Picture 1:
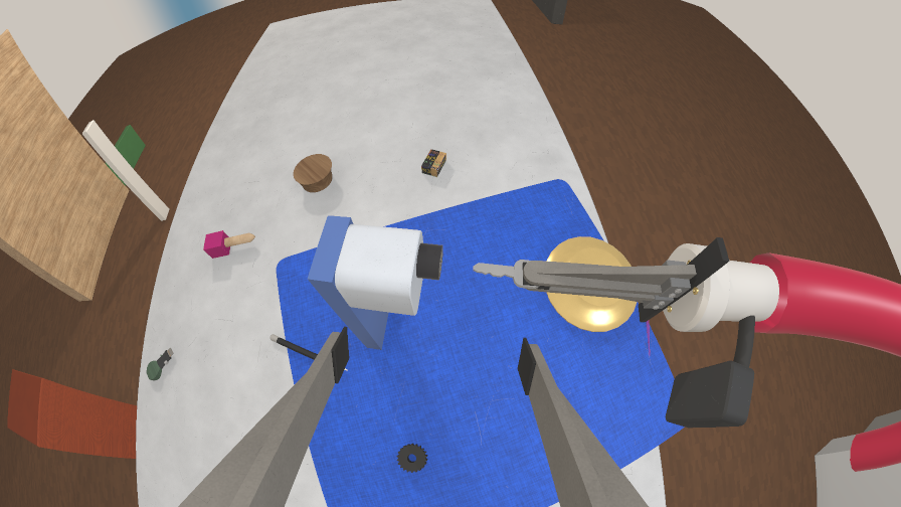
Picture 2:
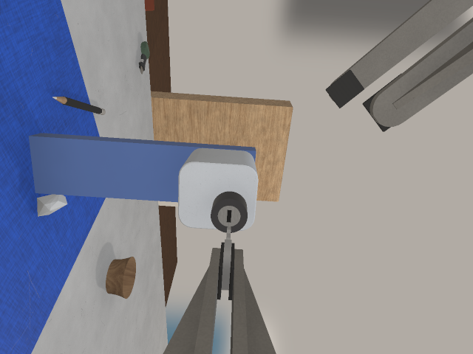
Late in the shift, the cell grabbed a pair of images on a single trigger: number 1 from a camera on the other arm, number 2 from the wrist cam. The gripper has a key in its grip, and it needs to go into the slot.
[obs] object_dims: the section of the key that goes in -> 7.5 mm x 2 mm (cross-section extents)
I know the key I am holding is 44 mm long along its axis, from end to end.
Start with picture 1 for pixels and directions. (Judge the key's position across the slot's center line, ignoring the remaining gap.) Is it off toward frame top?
No
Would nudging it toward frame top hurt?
No
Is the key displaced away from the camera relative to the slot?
No
